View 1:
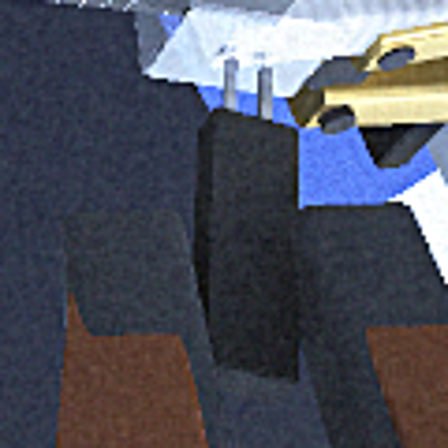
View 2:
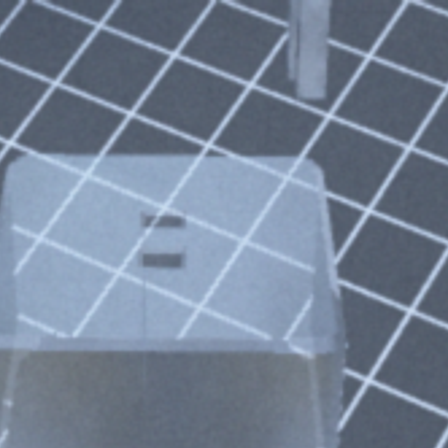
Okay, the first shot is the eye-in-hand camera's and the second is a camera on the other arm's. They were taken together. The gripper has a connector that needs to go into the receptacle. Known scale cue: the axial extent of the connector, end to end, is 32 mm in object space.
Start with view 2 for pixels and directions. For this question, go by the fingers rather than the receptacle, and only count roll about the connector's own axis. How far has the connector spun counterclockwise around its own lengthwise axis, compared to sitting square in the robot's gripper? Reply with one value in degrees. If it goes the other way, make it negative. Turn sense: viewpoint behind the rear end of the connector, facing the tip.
-17

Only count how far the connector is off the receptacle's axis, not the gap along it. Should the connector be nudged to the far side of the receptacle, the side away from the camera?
No

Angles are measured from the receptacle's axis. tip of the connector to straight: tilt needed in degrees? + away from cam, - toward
+9°

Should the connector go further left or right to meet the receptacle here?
left

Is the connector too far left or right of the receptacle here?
right

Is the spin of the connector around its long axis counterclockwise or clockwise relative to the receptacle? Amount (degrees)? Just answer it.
counterclockwise, 3°
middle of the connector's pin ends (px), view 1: (248, 65)
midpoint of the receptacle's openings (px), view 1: (243, 54)
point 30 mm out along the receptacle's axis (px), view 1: (285, 343)
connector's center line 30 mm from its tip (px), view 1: (243, 362)
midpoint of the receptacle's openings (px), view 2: (162, 237)
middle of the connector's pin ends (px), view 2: (304, 85)
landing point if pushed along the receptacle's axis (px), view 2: (297, 211)
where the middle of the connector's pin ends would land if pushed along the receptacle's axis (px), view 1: (241, 20)
